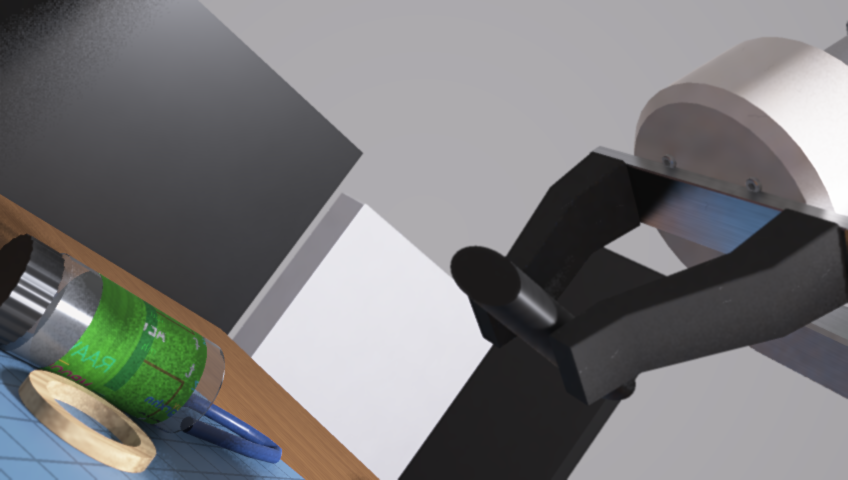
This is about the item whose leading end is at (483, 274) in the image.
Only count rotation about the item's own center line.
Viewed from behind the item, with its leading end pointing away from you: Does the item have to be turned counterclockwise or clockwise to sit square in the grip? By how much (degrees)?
Clockwise, 3°
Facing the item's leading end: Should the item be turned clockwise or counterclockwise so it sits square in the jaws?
Counterclockwise
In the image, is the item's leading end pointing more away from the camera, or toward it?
Toward
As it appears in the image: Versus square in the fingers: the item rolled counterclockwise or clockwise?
Clockwise
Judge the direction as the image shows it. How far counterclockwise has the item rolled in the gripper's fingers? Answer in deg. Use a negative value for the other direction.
-3
